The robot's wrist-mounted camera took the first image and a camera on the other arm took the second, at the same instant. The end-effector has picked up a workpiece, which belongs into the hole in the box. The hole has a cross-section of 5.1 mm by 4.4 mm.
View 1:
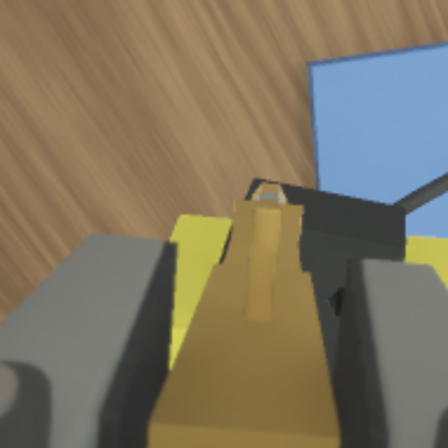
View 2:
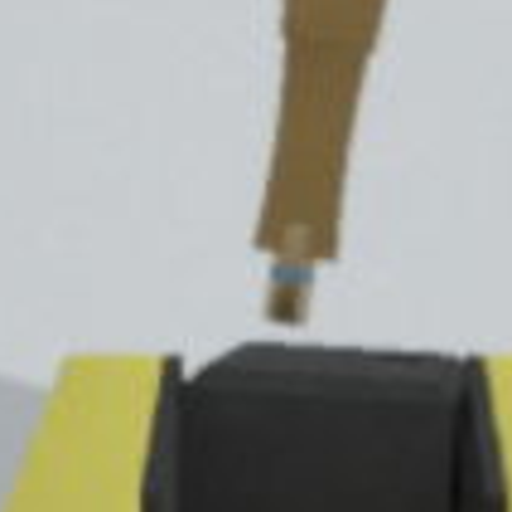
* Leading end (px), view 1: (269, 197)
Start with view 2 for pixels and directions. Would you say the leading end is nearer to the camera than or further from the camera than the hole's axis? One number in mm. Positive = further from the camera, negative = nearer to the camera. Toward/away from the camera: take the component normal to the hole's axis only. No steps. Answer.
15
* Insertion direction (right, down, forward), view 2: [-0.05, 1.00, 0.01]
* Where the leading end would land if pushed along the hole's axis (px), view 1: (270, 193)
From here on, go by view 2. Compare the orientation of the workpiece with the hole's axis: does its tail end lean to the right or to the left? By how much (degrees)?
6 deg right
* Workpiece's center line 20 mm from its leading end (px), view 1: (262, 263)
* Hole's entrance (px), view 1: (346, 304)
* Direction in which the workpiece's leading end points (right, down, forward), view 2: [-0.16, 0.99, -0.02]
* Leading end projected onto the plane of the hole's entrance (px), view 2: (283, 335)
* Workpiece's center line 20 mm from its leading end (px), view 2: (316, 120)
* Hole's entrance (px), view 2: (397, 358)
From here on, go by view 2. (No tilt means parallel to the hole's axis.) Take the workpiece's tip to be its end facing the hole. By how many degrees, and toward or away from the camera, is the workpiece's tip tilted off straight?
2 degrees, toward the camera.
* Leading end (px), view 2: (284, 323)
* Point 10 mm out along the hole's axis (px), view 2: (402, 246)
